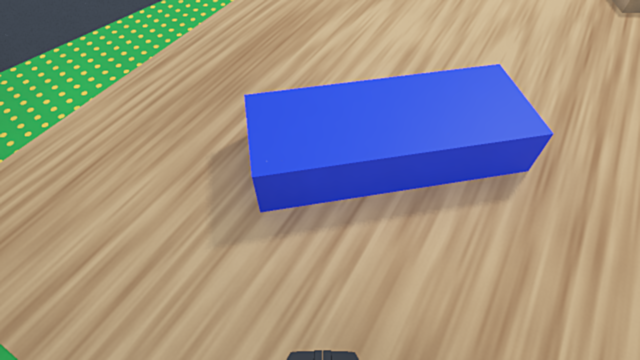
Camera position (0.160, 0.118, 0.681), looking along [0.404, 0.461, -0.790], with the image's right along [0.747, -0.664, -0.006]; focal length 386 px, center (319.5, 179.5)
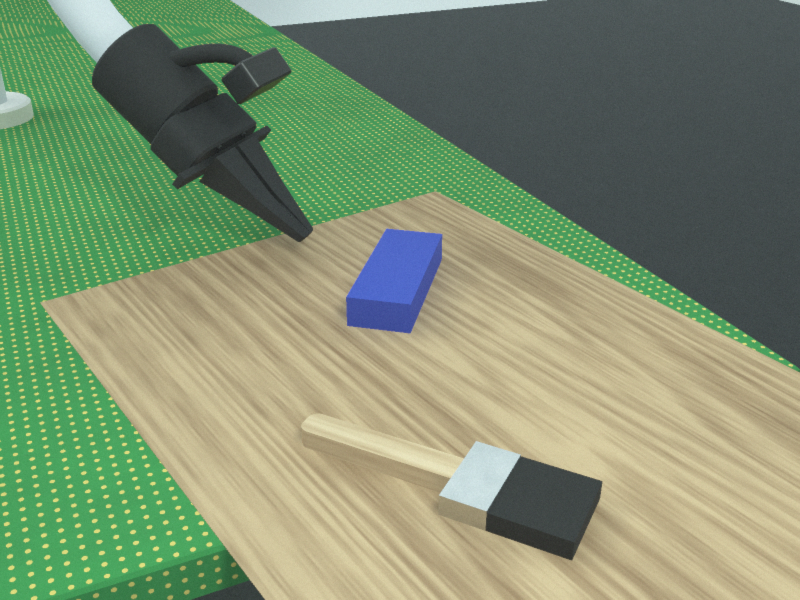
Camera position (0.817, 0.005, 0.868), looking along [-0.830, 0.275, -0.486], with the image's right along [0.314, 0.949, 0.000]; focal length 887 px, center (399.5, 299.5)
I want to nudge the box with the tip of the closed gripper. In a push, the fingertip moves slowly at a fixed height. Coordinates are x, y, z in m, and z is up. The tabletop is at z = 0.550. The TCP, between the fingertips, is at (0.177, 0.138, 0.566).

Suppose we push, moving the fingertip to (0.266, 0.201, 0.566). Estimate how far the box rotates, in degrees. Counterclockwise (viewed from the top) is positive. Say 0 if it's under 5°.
-20

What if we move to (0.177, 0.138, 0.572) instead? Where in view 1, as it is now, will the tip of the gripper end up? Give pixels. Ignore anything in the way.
(322, 354)
